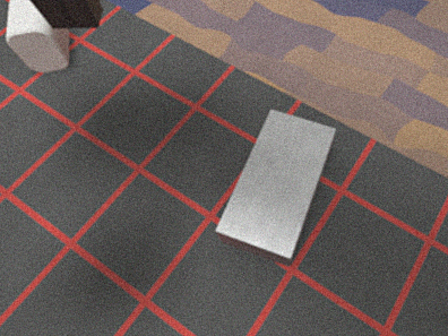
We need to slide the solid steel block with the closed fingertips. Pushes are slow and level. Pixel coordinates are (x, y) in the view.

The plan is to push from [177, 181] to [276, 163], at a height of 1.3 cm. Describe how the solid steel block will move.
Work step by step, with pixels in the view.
In the view, it goes mostly right.
The center of mass is at [279, 184].
The push's line passes above the center of mass.
Pushing right, above the center of mass, turns it clockwise.
Answer: It slides, and turns clockwise by about 25° (seen from above).
